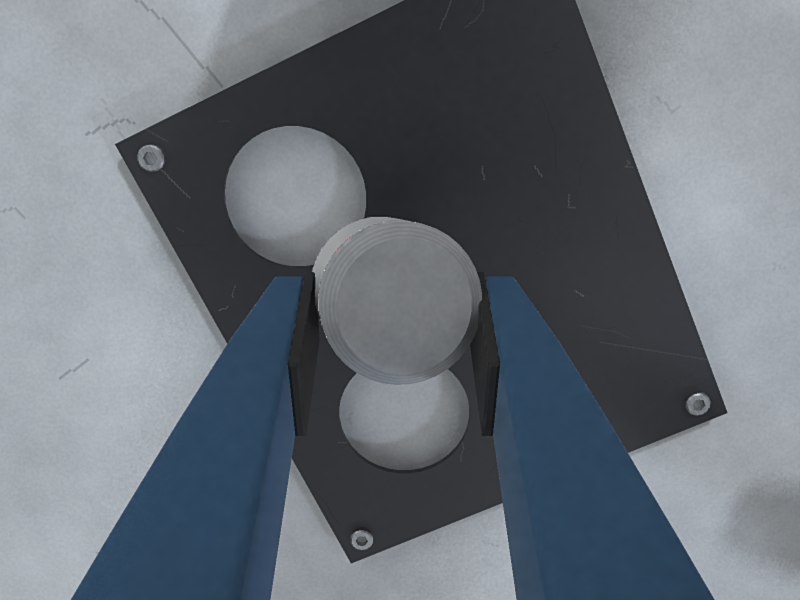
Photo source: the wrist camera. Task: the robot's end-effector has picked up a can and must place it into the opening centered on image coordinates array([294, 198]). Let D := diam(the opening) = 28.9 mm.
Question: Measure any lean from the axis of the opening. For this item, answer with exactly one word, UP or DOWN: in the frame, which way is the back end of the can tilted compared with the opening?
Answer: UP

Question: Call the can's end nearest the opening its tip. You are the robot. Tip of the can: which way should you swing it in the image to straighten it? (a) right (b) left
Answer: a

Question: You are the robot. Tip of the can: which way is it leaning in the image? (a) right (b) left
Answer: b

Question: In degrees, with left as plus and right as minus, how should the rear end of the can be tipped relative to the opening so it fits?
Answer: +9°

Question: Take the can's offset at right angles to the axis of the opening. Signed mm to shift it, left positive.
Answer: 17.3 mm

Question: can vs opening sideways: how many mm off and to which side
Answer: 17.3 mm, right

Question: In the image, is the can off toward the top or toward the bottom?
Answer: Bottom
